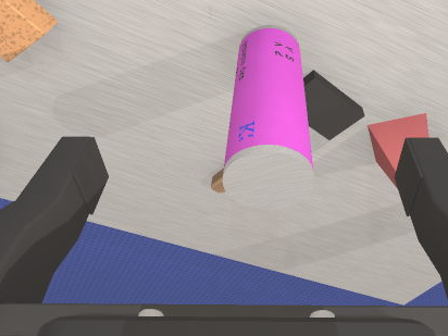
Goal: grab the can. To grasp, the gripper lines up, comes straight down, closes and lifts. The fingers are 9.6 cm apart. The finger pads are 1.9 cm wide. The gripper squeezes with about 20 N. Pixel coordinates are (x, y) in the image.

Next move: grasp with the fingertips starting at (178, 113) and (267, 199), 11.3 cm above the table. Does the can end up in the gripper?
No
